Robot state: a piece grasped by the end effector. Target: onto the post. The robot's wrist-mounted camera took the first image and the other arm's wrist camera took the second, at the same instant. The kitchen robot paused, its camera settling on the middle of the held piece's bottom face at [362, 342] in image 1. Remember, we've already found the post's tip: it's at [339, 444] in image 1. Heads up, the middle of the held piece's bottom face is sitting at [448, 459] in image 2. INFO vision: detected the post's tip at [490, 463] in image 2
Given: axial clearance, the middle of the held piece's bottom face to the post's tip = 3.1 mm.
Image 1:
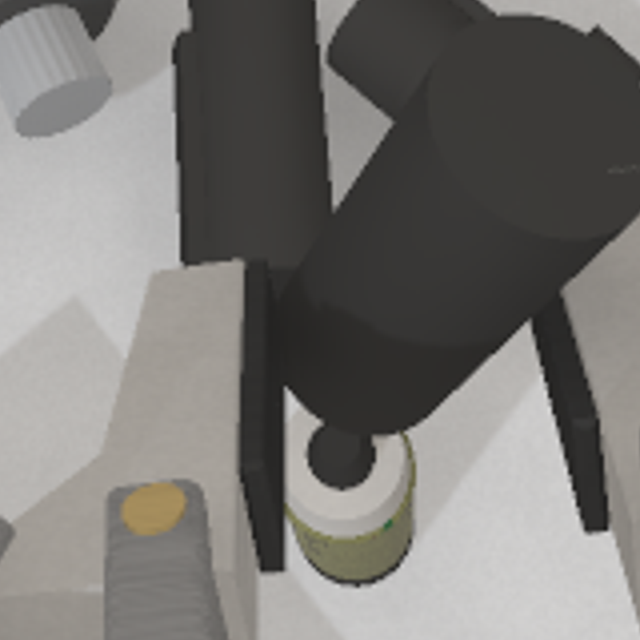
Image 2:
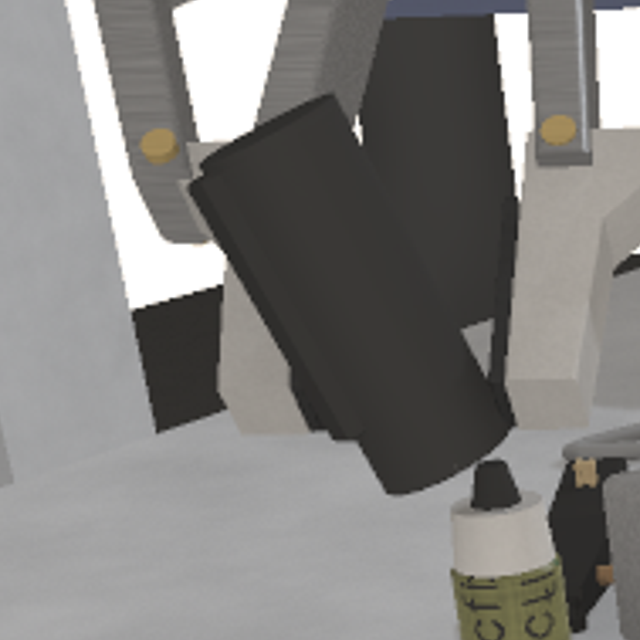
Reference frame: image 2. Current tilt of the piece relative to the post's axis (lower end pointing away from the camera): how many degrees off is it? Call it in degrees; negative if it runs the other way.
1
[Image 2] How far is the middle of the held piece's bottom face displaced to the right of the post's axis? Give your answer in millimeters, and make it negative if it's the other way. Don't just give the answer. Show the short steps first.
Lower end at [448, 459], post at [490, 463]
Gap along the axis ≈ 3.1 mm
Pushed straight on, it lands at [452, 483]
Its miss has a component of 40.6 px to the left
Scale that way ≈ 7.84 px/mm
Offset = 40.6 / 7.84 = 5.2 mm
Final answer: -5.2
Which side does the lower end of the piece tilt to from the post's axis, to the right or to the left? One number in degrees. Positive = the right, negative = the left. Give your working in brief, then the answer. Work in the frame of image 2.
Lower end at [448, 459]
30 mm back along its center line: [328, 242]
If it were straight, that would be at [411, 216]
The difference has a component of 86.0 px to the left
At about 8.39 px/mm, that's 86.0 / 8.39 = 10.3 mm
Its tail end leans asin(10.3 / 30) = 20° that way, so its lower end points to the right
Final answer: 20
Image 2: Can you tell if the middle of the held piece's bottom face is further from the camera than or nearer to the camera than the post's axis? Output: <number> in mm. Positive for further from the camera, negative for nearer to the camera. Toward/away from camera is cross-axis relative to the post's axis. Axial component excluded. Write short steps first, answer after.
Lower end at [448, 459], post at [490, 463]
Gap along the axis ≈ 3.1 mm
Pushed straight on, it lands at [452, 483]
Its miss has a component of 14.7 px nearer to the camera
Scale that way ≈ 1.97 px/mm
Offset = 14.7 / 1.97 = 7.5 mm
Final answer: -7.5
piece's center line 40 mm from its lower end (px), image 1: [522, 150]
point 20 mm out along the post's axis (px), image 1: [330, 401]
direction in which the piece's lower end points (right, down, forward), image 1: [-0.24, 0.54, 0.81]
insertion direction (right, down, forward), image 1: [0.08, 0.44, 0.89]
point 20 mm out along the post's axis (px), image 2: [468, 309]
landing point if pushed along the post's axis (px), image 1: [363, 350]
